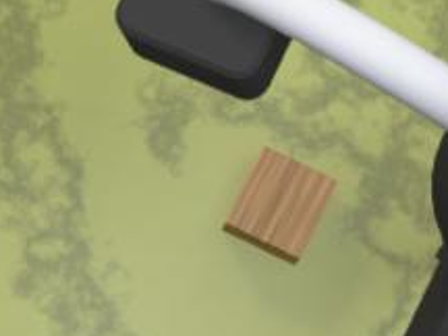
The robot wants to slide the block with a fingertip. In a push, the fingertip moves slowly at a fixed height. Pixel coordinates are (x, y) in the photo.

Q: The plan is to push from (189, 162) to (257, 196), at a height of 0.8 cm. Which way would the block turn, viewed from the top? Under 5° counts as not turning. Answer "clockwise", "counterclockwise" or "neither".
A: neither

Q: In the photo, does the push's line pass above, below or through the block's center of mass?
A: Through it

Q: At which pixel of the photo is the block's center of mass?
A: (279, 205)

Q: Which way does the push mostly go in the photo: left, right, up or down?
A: right
